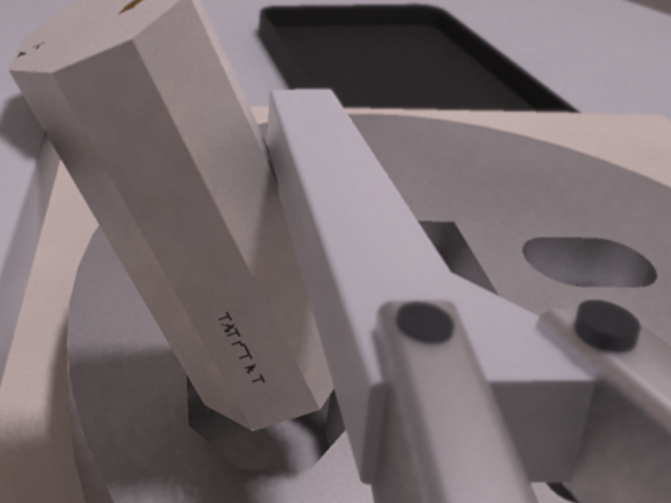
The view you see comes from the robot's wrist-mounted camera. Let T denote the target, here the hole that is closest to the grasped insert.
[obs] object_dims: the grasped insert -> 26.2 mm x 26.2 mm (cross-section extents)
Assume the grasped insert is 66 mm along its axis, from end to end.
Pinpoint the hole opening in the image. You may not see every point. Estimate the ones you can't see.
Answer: (264, 398)

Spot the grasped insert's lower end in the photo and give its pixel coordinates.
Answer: (274, 354)

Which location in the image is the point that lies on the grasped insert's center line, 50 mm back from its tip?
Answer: (149, 114)

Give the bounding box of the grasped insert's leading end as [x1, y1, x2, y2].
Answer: [202, 292, 353, 427]

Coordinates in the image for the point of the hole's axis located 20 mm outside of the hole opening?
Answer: (274, 308)

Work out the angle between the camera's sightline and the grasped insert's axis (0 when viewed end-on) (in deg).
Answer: 46 degrees

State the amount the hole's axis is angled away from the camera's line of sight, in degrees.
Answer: 42 degrees

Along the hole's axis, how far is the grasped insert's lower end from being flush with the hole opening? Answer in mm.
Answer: 10.3 mm

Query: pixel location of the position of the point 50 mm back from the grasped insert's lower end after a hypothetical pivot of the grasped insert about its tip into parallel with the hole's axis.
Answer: (305, 87)

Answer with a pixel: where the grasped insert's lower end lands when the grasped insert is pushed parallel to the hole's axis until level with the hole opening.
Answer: (269, 398)

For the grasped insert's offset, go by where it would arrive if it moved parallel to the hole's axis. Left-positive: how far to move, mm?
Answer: 0.9 mm

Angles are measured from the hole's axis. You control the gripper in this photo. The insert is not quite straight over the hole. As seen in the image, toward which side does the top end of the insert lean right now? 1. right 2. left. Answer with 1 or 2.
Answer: 2

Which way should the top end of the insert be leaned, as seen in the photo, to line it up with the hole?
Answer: Right
